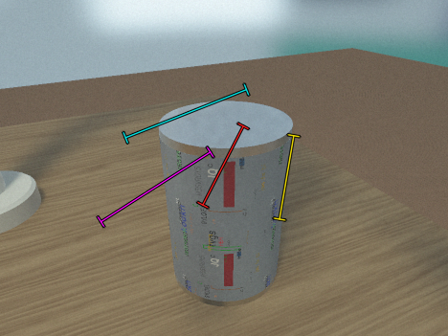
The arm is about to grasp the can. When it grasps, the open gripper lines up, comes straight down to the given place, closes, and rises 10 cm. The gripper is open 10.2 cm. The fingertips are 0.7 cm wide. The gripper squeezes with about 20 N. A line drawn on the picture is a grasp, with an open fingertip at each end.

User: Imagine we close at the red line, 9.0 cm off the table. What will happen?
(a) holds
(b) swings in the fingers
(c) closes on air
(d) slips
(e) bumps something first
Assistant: a
